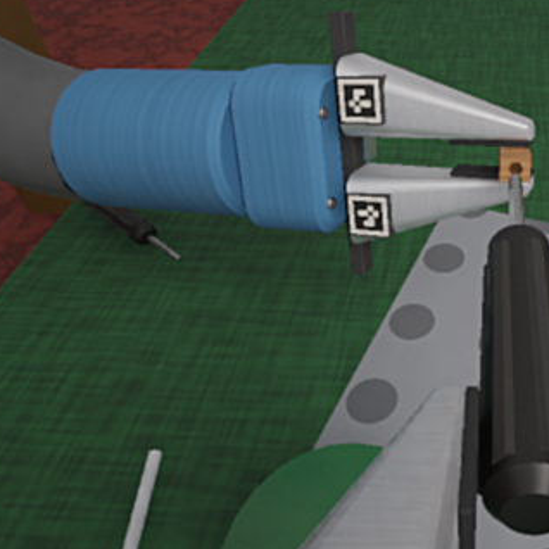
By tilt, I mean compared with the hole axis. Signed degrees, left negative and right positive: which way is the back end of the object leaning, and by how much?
-1.8°
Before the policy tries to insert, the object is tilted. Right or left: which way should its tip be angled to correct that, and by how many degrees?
Left, 1.8 degrees
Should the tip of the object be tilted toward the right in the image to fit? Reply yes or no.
no
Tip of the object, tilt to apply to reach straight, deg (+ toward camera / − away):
-9.9°
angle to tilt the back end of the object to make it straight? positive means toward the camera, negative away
+9.9°
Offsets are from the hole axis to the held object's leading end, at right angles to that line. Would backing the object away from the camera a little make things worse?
No
